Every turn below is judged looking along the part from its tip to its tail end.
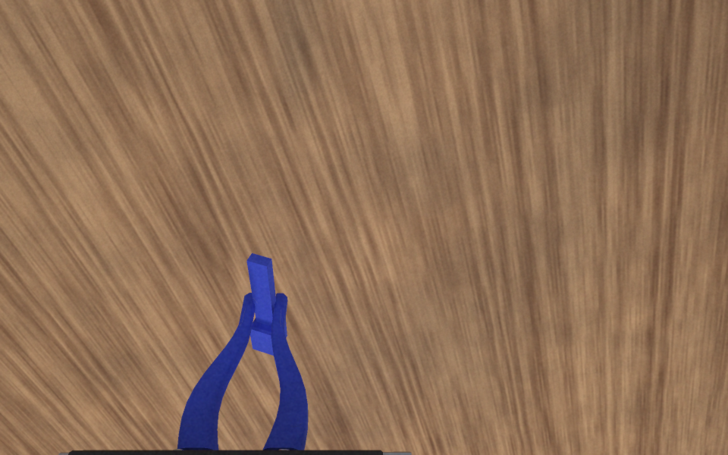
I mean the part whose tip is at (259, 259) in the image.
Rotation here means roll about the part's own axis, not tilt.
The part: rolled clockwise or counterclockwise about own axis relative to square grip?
clockwise
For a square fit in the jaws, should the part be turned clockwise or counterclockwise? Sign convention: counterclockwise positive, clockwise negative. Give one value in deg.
19
